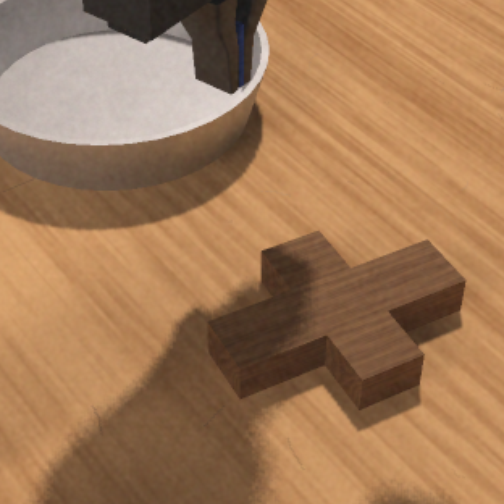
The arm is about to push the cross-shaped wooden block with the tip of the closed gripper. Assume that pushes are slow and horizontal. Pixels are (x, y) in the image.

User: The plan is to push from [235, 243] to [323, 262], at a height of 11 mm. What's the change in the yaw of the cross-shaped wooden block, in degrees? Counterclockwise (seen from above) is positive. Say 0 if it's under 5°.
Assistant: -21

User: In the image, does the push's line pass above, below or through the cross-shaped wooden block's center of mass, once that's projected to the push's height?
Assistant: Above it

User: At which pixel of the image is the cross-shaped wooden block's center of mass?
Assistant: [338, 315]
